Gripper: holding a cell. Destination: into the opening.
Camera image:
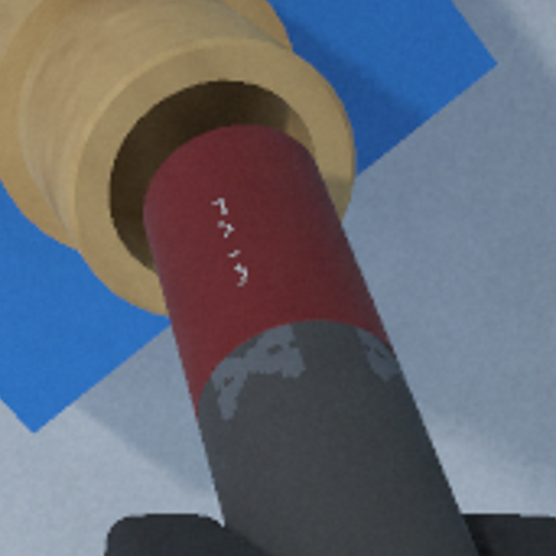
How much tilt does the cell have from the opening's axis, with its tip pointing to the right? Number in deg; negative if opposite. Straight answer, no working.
3
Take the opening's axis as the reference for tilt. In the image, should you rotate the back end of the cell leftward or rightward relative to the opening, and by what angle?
Rightward, 3°
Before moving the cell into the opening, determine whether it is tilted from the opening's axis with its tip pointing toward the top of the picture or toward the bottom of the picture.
Up
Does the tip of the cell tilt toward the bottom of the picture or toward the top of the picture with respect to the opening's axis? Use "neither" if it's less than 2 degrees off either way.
Up
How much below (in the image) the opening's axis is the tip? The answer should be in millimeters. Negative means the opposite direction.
-0.5
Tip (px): (230, 200)
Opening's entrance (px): (212, 184)
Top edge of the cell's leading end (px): (246, 124)
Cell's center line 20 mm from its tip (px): (296, 394)
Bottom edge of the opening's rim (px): (200, 283)
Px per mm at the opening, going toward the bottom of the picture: 15.8
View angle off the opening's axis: 21 degrees
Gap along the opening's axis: 5.3 mm
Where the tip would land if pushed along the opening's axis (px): (208, 176)
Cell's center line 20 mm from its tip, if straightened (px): (332, 307)
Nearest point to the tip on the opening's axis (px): (234, 208)
